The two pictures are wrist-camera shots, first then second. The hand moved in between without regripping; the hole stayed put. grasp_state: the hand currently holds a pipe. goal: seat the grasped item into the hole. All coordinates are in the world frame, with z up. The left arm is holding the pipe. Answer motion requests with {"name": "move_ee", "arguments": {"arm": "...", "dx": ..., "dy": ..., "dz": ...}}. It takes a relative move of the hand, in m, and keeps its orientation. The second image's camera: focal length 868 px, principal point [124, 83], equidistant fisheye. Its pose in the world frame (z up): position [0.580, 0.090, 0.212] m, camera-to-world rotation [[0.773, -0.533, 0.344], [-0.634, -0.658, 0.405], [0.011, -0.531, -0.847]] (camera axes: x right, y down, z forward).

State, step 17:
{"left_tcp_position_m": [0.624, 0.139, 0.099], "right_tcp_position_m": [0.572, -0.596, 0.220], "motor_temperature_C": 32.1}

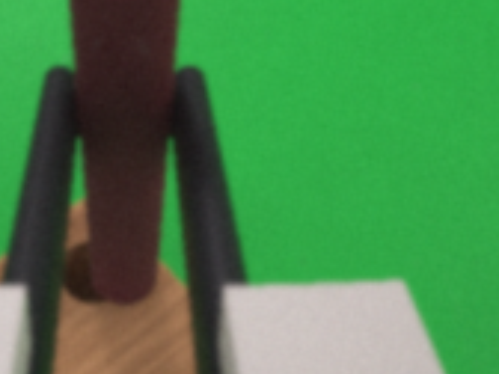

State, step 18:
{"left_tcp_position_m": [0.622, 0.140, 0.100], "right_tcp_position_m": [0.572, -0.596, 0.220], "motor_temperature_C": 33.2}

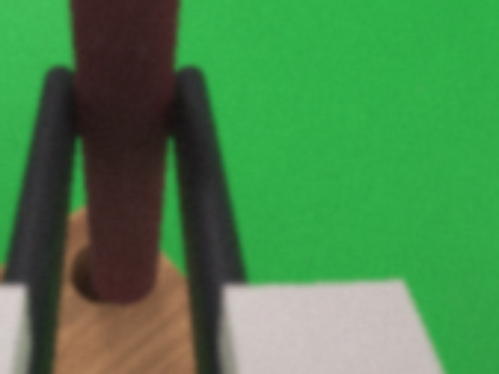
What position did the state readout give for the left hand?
[0.622, 0.140, 0.100]
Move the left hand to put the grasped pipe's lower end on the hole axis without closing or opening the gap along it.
{"name": "move_ee", "arguments": {"arm": "left", "dx": -0.002, "dy": 0.004, "dz": 0.000}}
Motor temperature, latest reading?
33.2 C
